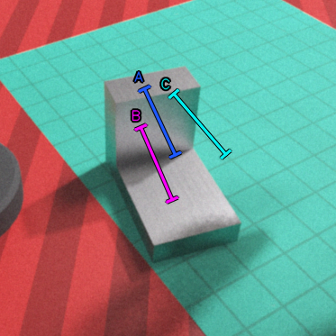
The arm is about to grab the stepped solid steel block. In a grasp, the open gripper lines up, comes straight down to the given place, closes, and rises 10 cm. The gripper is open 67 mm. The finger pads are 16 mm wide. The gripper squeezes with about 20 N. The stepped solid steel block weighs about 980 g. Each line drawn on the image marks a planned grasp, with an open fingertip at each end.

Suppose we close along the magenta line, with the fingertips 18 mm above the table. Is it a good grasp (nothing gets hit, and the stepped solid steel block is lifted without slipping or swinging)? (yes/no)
yes
